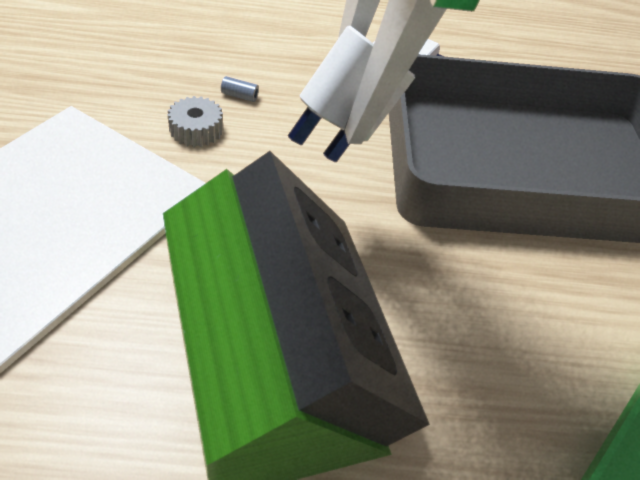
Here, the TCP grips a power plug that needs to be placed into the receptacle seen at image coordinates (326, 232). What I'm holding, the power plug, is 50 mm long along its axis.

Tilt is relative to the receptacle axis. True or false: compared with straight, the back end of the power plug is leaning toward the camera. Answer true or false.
true
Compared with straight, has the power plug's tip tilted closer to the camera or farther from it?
Farther from the camera.
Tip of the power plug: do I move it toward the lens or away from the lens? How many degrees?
Toward the lens, 2°
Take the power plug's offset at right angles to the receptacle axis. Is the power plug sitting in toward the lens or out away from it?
out
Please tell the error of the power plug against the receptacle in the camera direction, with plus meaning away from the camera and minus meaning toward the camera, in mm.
+18.1 mm
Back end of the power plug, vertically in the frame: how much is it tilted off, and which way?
20°, up
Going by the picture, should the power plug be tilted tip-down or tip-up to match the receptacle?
tip-up
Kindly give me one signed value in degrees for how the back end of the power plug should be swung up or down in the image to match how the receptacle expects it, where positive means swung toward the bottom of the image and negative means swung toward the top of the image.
+20°
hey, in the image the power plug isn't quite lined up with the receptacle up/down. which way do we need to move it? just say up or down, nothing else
down
